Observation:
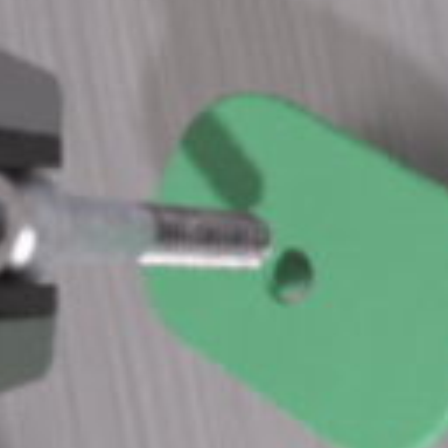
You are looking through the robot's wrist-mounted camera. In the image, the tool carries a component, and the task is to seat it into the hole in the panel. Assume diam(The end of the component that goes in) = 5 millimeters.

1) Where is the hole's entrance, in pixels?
[287, 275]
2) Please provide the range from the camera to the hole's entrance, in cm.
13.1 cm
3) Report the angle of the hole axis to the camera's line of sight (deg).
32 deg
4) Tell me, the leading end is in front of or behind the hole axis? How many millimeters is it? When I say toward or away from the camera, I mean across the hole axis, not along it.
Behind, 0.3 mm
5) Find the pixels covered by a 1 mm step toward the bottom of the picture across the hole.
11.2
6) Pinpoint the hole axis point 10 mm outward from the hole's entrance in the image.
[223, 275]
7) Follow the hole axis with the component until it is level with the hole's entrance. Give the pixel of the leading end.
[286, 242]
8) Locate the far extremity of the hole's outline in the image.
[262, 274]
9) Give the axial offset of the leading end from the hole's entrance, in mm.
5.9 mm
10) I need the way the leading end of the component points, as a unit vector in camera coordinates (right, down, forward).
[0.47, 0.01, 0.88]
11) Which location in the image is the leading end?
[248, 240]
